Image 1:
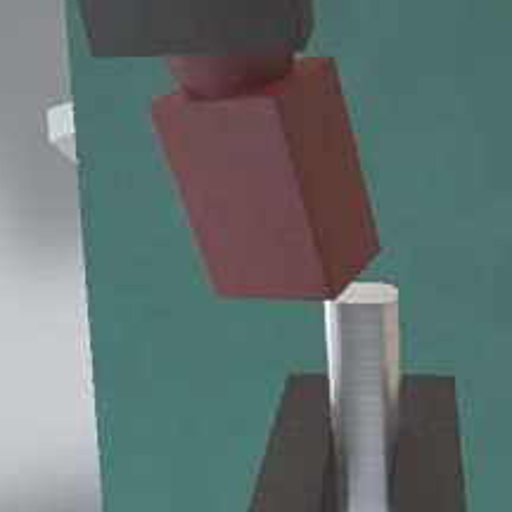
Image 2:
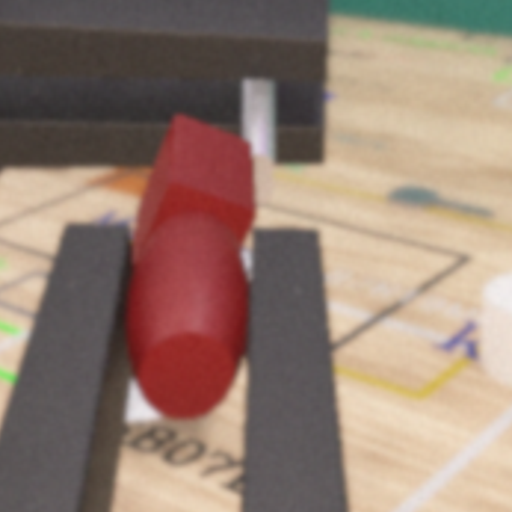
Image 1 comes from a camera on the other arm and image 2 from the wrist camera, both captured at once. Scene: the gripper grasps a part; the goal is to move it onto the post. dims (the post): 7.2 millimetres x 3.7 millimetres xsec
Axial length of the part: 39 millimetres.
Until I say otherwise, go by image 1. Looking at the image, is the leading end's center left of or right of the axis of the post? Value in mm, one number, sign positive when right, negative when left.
-6
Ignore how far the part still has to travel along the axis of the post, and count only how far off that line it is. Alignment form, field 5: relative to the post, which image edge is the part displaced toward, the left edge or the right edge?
Left edge
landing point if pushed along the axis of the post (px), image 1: [303, 331]
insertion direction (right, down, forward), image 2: [0.03, -0.64, 0.77]
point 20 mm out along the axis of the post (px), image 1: [353, 84]
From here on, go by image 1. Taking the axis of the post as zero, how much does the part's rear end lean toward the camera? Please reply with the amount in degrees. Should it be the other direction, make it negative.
-4
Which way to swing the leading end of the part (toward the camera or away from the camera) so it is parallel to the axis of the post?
away
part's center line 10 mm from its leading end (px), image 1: [265, 165]
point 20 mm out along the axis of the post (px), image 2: [256, 296]
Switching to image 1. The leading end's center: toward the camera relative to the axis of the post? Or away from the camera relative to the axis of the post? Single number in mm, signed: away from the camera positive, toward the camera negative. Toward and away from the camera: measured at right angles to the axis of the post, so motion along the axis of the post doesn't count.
-6
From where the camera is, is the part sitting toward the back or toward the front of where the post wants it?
front
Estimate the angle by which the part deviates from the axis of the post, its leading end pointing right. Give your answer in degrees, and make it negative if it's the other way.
11
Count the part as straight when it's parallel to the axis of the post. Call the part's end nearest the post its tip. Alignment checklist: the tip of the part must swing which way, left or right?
left
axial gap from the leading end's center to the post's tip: 6 mm
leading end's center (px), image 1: [298, 274]
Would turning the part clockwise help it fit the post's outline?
No.
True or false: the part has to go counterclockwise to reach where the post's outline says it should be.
True.
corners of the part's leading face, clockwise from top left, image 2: [175, 112], [254, 141], [211, 237], [135, 210]
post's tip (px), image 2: [258, 179]
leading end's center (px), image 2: [194, 176]
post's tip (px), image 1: [360, 293]
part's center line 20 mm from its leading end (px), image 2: [190, 265]
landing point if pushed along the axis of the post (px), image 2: [196, 146]
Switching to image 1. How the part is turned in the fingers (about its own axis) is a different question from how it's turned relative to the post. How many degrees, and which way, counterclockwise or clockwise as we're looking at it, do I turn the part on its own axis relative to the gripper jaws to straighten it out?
22 degrees counterclockwise
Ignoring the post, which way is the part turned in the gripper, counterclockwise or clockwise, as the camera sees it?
It's turned clockwise in the gripper.
